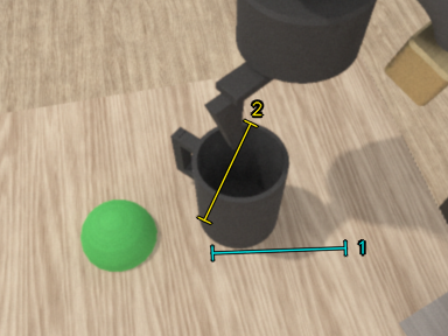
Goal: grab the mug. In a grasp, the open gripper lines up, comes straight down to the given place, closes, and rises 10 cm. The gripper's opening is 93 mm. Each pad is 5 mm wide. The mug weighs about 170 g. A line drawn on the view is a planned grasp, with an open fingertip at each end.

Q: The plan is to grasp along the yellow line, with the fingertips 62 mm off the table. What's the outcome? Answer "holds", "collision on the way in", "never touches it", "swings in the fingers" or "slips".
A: holds
